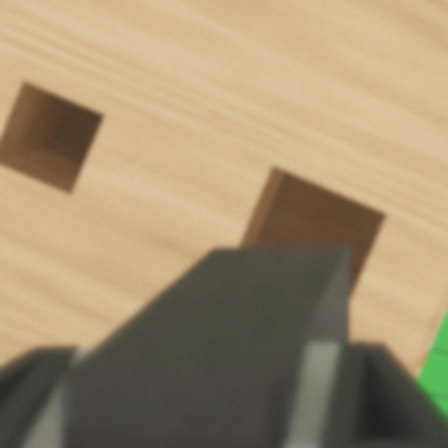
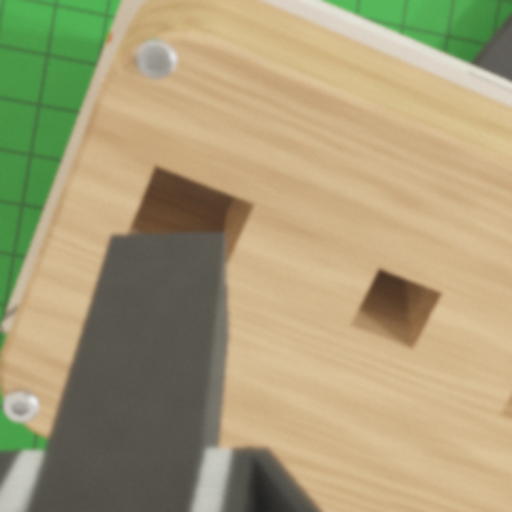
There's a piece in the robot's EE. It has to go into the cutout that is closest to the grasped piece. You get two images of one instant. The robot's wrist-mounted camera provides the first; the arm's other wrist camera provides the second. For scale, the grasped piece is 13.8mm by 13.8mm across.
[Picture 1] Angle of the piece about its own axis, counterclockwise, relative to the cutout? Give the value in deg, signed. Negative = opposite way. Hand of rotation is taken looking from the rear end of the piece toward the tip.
24
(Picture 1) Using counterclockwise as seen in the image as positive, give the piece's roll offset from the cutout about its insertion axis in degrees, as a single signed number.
24
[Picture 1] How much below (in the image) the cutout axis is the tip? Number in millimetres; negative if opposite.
3.8
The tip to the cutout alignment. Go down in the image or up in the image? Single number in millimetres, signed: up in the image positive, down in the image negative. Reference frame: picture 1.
3.8
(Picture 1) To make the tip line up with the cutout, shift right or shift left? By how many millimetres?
right, 0.4 mm
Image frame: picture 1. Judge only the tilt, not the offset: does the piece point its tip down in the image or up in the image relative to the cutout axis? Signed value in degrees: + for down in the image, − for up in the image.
0
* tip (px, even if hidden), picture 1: x=283, y=311
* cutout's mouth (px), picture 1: x=306, y=247
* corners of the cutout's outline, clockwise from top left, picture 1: x=272, y=164, x=388, y=213, x=339, y=329, x=223, y=280
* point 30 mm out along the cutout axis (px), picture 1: x=281, y=283
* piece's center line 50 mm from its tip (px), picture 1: x=208, y=429
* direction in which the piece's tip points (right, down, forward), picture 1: [-0.02, -0.05, 1.00]
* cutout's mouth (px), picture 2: x=186, y=229
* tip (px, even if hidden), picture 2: x=171, y=281
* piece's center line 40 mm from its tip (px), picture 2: x=137, y=466
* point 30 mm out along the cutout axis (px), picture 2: x=165, y=331
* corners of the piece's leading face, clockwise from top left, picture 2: x=119, y=237, x=219, y=235, x=222, y=323, x=126, y=325
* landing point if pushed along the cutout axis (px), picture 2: x=187, y=204
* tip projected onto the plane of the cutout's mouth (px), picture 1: x=303, y=278
